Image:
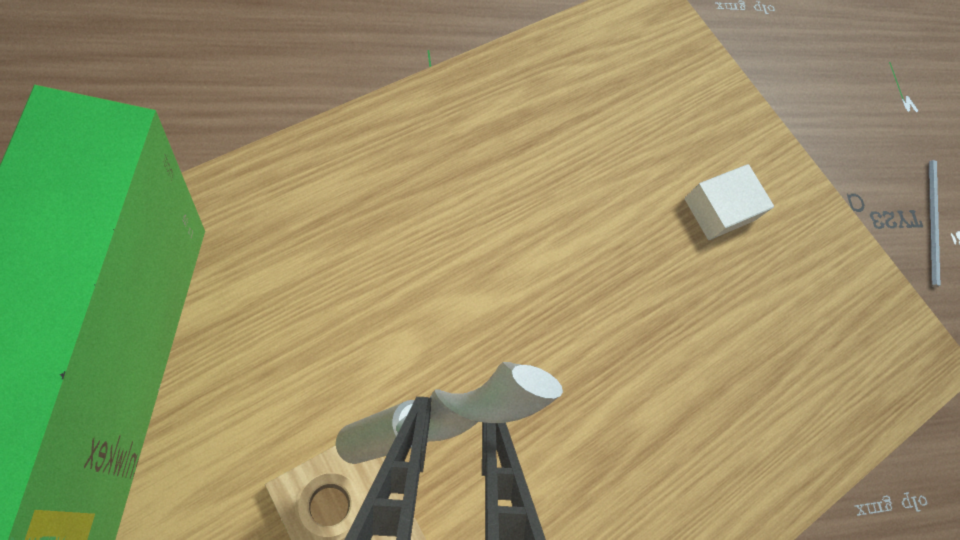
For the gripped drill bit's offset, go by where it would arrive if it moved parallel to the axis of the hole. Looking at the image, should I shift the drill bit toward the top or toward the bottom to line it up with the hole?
Shift it toward the bottom of the image.

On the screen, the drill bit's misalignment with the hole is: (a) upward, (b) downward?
(a) upward

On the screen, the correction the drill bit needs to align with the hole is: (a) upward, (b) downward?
(b) downward

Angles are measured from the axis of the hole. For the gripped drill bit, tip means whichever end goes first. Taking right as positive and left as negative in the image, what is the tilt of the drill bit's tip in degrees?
-19°

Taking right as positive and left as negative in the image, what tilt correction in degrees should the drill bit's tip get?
19°

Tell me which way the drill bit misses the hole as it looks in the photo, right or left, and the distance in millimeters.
Right, 5.6 millimeters

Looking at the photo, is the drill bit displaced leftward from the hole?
No

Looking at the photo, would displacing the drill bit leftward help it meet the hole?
Yes
